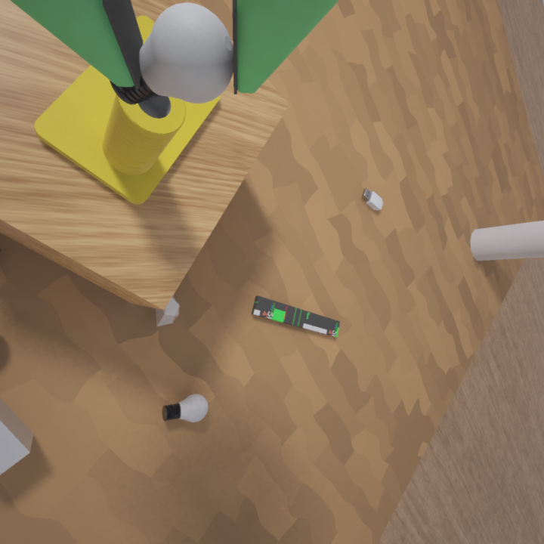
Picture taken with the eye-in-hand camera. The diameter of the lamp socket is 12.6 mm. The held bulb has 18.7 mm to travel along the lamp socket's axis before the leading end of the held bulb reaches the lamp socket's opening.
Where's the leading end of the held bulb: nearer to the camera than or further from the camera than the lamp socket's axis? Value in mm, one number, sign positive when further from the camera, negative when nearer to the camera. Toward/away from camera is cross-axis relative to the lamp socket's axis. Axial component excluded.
-12
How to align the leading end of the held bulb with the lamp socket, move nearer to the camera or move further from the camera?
further
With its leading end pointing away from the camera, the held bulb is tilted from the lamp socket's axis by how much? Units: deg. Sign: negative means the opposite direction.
-11
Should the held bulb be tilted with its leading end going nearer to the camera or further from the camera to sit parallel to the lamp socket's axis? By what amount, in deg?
further, 11 deg
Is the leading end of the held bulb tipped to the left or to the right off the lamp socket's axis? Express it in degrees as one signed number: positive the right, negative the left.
-30
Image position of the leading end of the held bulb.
(124, 83)
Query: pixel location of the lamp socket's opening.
(154, 101)
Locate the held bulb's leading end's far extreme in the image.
(128, 68)
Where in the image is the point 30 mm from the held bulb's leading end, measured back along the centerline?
(207, 51)
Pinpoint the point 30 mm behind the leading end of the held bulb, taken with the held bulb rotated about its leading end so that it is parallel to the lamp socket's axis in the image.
(147, 9)
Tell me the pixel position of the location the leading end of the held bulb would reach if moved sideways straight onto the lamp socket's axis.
(168, 72)
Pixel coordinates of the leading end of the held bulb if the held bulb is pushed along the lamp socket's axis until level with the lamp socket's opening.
(115, 112)
